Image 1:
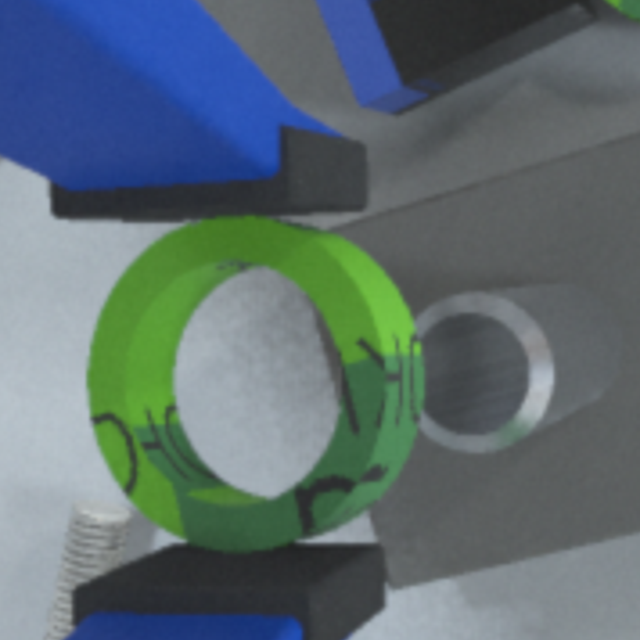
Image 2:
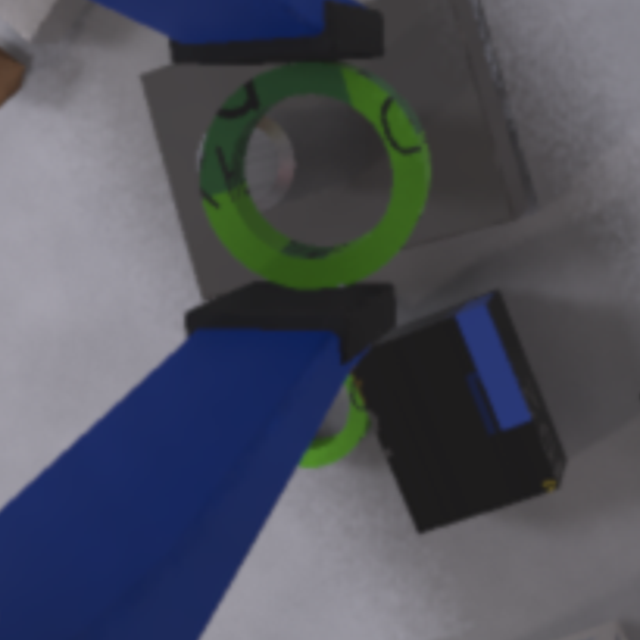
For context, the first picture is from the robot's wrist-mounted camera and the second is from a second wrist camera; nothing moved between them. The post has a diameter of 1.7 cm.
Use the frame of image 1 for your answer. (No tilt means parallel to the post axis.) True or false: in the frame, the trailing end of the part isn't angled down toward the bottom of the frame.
True
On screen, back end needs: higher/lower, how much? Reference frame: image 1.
Lower, 5°
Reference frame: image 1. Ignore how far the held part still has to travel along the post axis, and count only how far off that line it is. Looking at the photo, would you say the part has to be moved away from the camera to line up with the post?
No
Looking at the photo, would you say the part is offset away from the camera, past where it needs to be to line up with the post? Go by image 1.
Yes
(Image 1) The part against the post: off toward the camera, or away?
away
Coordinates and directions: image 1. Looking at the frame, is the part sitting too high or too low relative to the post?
Too high
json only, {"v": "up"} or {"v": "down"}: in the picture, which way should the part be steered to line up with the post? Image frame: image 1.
{"v": "down"}
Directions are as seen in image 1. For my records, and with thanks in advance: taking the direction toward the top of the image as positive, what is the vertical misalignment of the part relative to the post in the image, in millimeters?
+4.2 mm
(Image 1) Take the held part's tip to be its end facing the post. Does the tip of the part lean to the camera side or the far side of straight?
It leans to the camera side, by 6°.
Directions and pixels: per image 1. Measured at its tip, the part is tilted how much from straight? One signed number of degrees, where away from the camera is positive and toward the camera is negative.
-6°
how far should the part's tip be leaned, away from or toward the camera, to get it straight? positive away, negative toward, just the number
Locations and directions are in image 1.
+6°
